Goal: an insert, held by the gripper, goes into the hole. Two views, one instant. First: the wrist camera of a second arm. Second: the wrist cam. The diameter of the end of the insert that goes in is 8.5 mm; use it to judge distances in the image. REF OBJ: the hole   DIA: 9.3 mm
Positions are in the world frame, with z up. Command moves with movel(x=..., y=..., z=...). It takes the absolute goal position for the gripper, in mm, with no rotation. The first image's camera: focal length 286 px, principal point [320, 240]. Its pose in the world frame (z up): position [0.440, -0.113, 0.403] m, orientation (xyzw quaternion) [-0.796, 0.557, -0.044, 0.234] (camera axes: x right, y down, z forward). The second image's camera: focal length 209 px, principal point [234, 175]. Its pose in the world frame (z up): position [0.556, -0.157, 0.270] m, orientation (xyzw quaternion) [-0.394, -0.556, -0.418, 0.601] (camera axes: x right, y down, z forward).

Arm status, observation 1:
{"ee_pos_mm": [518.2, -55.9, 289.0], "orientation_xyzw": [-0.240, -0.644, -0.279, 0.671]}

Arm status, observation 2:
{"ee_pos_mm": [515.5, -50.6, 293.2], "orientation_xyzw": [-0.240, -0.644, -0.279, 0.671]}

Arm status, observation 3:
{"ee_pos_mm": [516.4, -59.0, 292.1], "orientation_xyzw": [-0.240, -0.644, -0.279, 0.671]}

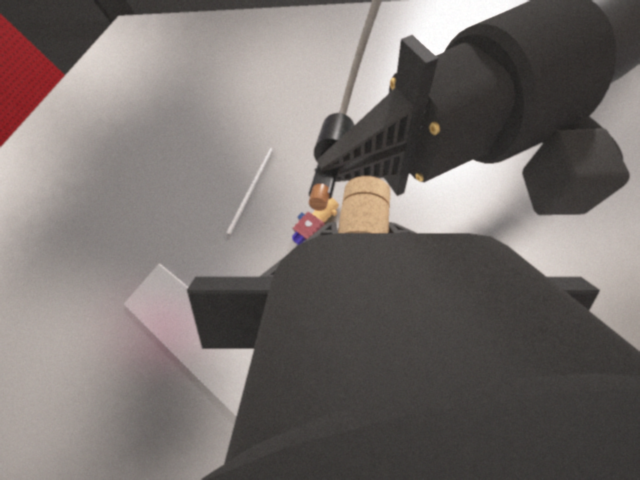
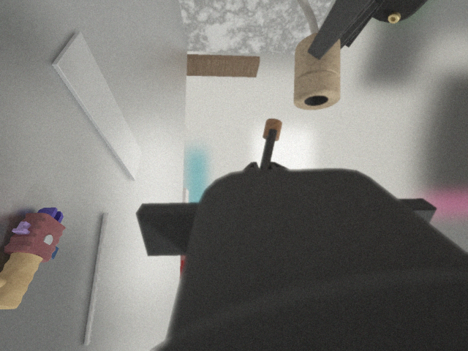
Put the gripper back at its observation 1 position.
movel(x=518.2, y=-55.9, z=289.0)

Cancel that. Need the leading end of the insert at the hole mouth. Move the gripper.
movel(x=521.1, y=-80.7, z=303.5)

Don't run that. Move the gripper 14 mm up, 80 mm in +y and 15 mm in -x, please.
movel(x=501.4, y=21.0, z=306.1)
